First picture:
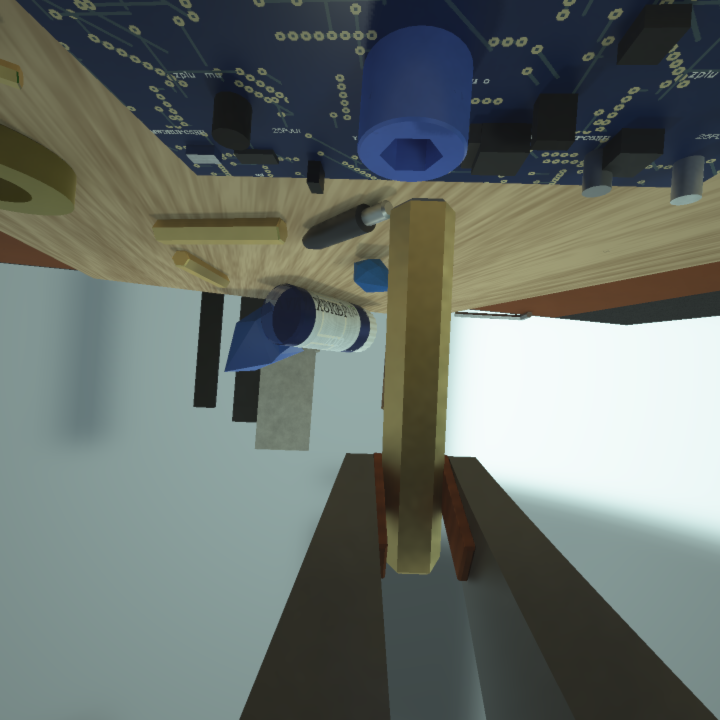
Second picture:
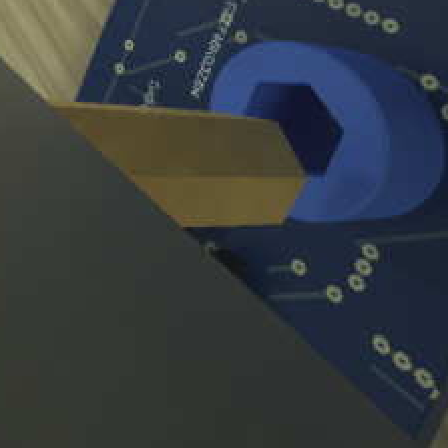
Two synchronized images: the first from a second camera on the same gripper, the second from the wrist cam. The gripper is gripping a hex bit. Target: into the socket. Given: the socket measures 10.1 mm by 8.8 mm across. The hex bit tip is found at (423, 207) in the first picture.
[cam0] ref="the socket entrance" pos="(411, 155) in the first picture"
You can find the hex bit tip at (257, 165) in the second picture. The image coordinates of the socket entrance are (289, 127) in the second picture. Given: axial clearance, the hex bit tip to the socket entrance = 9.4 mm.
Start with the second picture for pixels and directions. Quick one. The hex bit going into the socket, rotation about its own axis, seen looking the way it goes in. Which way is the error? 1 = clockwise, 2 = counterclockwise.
1
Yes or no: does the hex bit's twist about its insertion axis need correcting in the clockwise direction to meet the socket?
No
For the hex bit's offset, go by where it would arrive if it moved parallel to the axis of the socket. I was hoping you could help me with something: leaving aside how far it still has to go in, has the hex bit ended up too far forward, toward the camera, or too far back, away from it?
forward
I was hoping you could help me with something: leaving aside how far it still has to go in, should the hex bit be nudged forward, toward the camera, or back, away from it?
back
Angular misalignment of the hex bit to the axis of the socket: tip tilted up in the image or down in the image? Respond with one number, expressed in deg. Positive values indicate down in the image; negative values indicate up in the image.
1
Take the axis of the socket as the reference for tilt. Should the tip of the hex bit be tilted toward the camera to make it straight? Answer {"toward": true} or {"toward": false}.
{"toward": false}
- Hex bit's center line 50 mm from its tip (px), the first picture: (410, 528)
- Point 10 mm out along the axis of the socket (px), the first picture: (406, 218)
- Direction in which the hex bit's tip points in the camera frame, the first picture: [0.03, -1.00, -0.07]
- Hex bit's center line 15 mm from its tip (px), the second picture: (145, 163)
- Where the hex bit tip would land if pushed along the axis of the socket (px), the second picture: (308, 165)
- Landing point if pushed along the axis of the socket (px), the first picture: (427, 145)
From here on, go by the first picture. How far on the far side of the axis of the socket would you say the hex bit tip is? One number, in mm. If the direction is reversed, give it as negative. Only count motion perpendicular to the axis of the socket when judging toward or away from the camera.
-2.8
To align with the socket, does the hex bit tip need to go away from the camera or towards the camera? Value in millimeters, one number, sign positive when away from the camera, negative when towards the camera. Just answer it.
2.8
